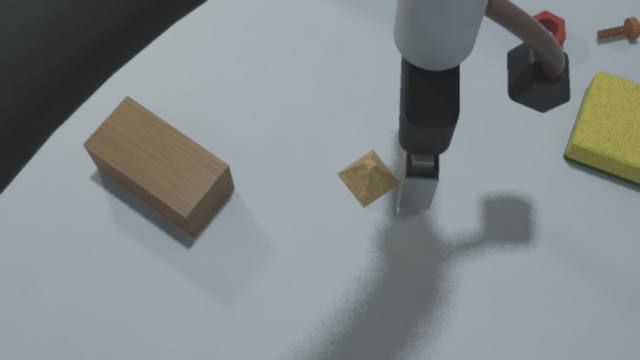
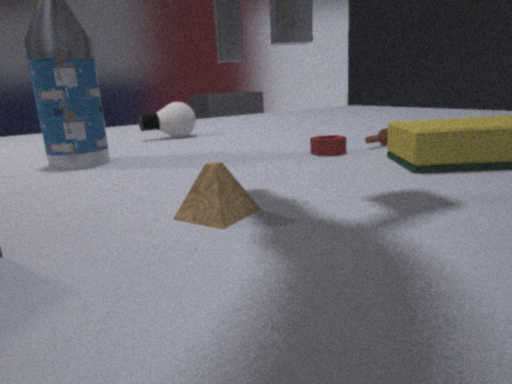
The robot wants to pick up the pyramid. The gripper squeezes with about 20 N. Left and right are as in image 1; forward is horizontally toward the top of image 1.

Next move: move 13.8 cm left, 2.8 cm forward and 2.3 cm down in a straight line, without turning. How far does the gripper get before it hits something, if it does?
All the way
